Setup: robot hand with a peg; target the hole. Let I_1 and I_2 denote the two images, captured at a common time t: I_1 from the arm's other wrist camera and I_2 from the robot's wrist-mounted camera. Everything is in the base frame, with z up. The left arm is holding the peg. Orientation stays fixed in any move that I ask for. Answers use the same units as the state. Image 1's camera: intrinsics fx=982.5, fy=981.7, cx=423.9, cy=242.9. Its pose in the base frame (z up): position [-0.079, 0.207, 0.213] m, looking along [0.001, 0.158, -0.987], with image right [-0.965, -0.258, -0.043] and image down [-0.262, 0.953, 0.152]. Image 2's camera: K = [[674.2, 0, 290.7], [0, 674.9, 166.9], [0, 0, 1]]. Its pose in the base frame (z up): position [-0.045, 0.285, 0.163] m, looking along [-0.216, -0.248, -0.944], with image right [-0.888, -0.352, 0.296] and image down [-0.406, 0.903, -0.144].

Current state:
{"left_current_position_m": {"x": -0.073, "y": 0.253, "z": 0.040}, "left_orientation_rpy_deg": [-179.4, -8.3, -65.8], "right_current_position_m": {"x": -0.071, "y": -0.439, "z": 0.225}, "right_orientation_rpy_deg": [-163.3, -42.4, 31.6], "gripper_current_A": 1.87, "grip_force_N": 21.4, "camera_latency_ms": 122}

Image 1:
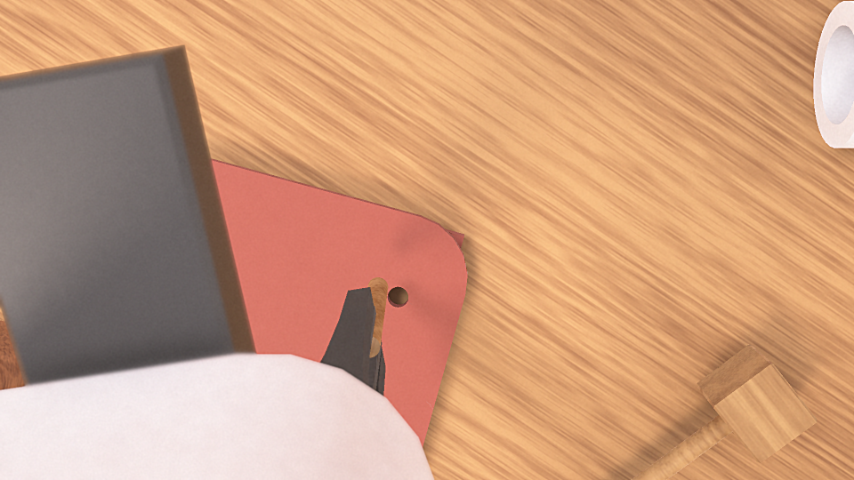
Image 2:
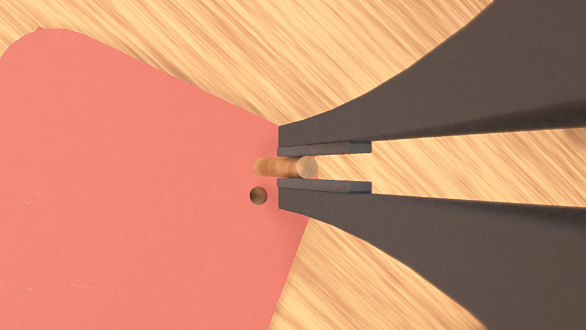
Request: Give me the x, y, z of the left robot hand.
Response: {"x": -0.073, "y": 0.253, "z": 0.040}
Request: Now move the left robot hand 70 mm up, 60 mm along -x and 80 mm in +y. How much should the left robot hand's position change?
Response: {"x": -0.060, "y": 0.080, "z": 0.070}
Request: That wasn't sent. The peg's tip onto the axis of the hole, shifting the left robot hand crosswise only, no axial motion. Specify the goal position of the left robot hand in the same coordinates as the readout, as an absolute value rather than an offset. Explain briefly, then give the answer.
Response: Now at {"x": -0.073, "y": 0.253, "z": 0.040}
Move by {"x": -0.004, "y": 0.004, "z": 0.000}
x: -0.073 - 0.004 = -0.077
y: 0.253 + 0.004 = 0.257
z: 0.040 + 0.000 = 0.040
Final answer: {"x": -0.077, "y": 0.257, "z": 0.040}
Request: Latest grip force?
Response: 21.4 N
